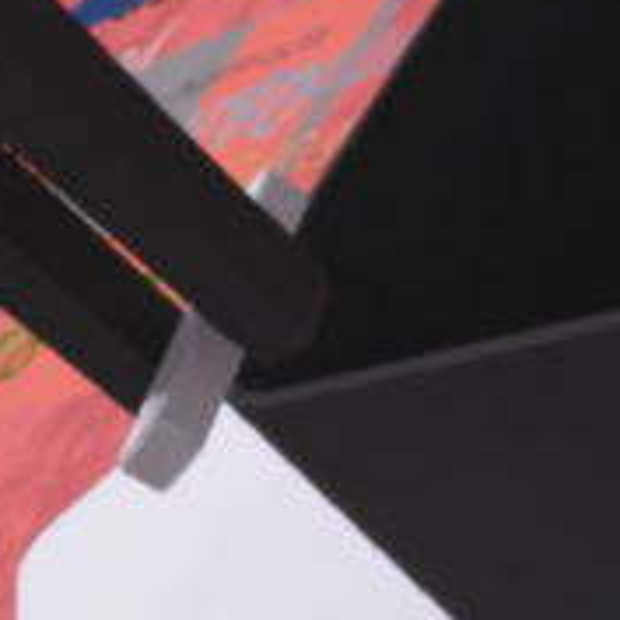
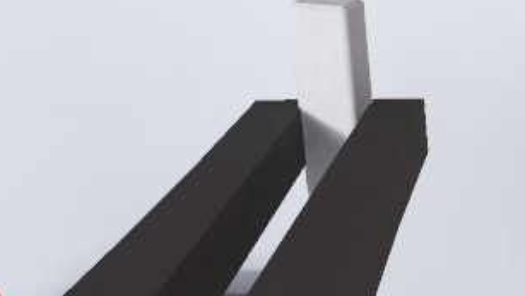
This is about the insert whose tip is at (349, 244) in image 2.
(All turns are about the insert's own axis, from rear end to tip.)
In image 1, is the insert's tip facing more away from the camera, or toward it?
Toward

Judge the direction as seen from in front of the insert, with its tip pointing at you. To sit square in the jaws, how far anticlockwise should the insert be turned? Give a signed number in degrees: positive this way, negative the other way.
-18.3
